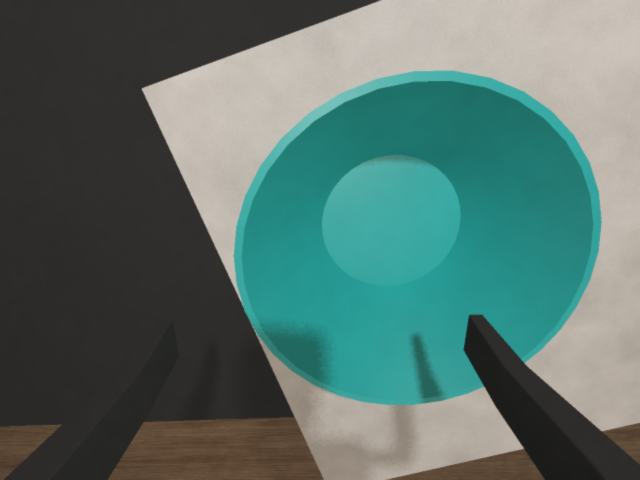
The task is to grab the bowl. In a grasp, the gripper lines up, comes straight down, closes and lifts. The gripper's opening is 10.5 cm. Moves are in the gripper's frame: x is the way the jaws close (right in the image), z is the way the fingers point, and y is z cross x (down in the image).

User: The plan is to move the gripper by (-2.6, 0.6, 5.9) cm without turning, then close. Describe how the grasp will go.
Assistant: It swings in the fingers, since they grip too far from its center of mass.
